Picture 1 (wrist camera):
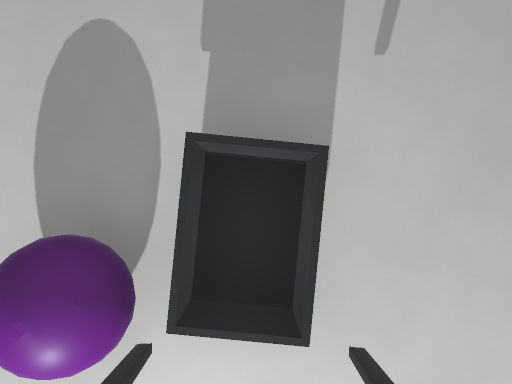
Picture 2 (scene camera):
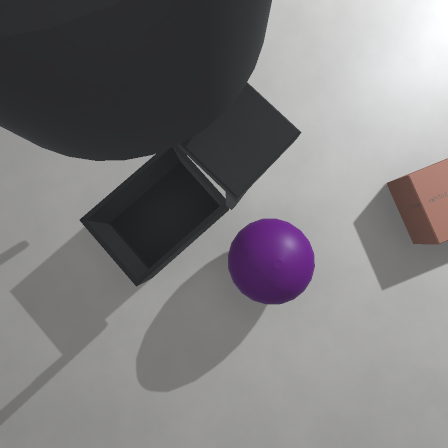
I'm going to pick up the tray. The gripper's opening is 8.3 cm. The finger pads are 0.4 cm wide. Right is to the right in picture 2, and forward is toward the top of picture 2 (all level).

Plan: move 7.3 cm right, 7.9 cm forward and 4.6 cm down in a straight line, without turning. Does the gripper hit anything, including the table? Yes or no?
No
